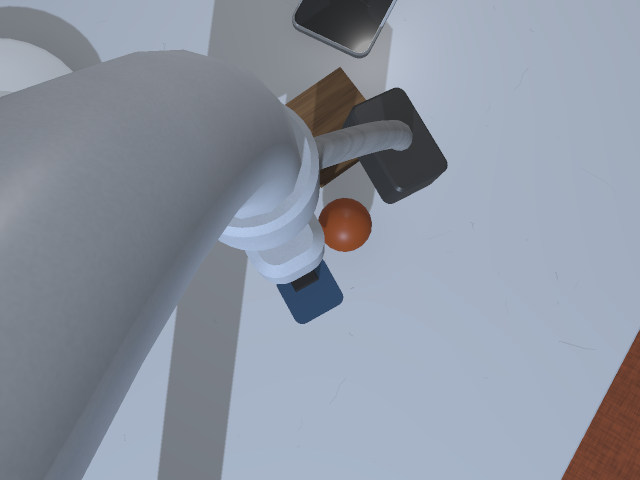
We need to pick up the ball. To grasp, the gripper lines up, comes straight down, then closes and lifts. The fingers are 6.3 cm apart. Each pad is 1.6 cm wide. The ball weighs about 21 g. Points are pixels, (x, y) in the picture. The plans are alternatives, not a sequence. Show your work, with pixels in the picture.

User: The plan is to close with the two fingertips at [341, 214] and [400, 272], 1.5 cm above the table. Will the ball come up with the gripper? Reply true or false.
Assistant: Way in: a finger hits the ball at [338, 211].
Answer: false

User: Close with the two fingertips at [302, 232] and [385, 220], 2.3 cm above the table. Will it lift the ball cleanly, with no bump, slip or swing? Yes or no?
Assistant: Way in: clear.
The fingers overlap it by 1.7 cm from their tips.
Width at the pads: 3.9 cm
Once gripped, the pads press on it about 10° from head-on.
Weight: about 21 g
Center of mass: [344, 224], 0.2 cm horizontally from the middle of where it's gripped
The pads can hold that.
Answer: Yes
